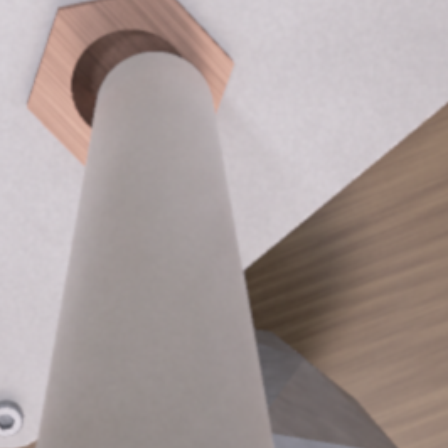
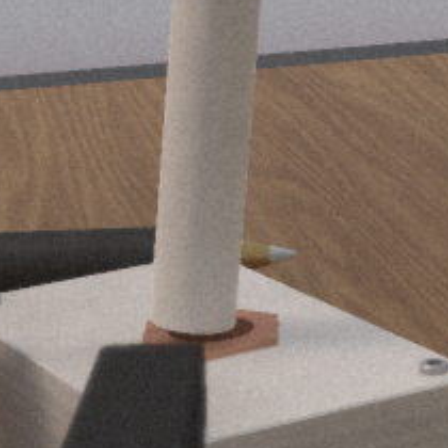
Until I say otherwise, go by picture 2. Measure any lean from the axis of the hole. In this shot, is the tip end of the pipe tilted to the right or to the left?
It's tilted to the left.

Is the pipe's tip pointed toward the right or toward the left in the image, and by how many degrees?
Toward the left, 8°

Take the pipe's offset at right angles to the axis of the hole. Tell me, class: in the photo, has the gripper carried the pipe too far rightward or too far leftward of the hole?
It has carried it too far leftward.

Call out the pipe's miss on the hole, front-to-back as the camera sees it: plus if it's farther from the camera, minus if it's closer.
-2.1 mm

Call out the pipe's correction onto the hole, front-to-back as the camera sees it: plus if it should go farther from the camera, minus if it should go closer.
+2.1 mm
